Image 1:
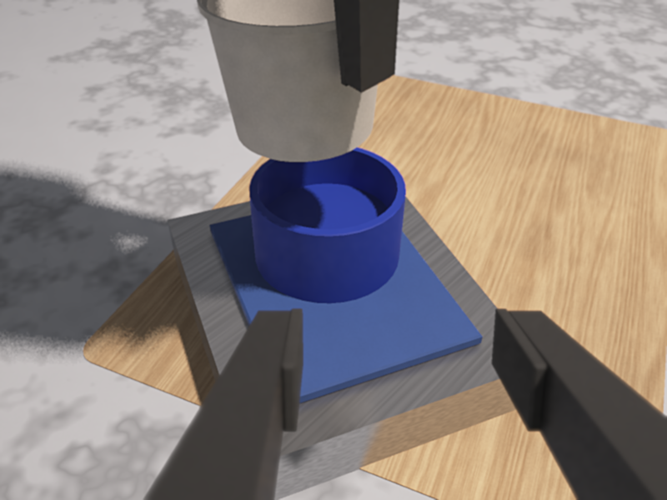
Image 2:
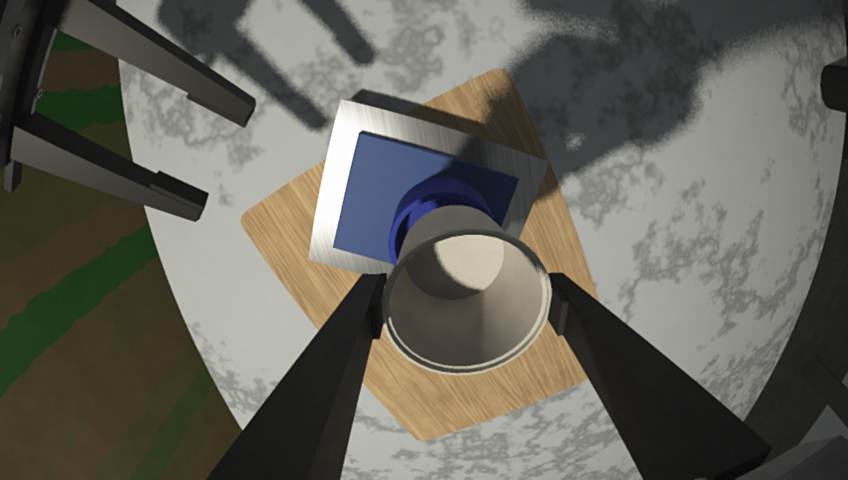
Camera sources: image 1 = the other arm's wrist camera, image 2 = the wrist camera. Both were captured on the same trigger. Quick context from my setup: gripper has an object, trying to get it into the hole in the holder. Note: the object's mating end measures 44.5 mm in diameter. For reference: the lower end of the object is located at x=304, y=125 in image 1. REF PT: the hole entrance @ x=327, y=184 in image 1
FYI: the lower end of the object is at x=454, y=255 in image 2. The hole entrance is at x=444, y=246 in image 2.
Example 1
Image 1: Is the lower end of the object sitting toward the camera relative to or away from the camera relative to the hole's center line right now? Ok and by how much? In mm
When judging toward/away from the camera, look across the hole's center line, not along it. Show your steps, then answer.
Image 1: leading end at x=304, y=125, hole at x=327, y=184
Image 2: leading end at x=454, y=255, hole at x=444, y=246
Let g be the gap along the axis, d the offset away from image 1's camera, and s the offset to the right in image 1
s ≈ -7.5 mm
In image 1 it looks 19.4 mm out along the axis: 0.81 g + 0.58 d + 0.01 s = 19.4
In image 2 it looks 3.7 mm across the axis (right is positive): 0.72 d - 0.69 s = 3.7
Solving: g = 25.5 mm, d = -2.0 mm
Answer: Toward, 2.0 mm

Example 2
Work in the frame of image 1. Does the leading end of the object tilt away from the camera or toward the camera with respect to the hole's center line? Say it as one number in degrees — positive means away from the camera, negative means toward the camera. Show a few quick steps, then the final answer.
Leading end at x=304, y=125
30 mm back along its center line: x=298, y=34
If it were straight, that would be at x=302, y=35
The difference has a component of 0.9 px away from the camera
At about 1.38 px/mm, that's 0.9 / 1.38 = 0.7 mm
Its tail end leans asin(0.7 / 30) = 1° that way, so its leading end points toward the camera
Answer: -1

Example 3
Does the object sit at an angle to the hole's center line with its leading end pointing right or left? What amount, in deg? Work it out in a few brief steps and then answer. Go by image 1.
Leading end at x=304, y=125
30 mm back along its center line: x=298, y=34
If it were straight, that would be at x=302, y=35
The difference has a component of 4.2 px left
At about 3.38 px/mm, that's 4.2 / 3.38 = 1.2 mm
Its tail end leans asin(1.2 / 30) = 2° that way, so its leading end points right
Answer: Right, 2°

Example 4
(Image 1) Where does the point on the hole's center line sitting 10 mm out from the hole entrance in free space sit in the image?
x=327, y=161

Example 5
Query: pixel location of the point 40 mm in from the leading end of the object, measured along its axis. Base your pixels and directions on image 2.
x=467, y=306

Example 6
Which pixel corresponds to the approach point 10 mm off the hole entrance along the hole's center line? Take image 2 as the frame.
x=445, y=255

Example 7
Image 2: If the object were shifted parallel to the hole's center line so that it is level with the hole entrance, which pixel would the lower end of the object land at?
x=450, y=233

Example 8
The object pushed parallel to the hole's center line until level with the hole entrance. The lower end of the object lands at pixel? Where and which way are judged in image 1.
x=306, y=188

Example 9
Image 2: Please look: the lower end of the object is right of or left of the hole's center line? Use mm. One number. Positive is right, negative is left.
3.8
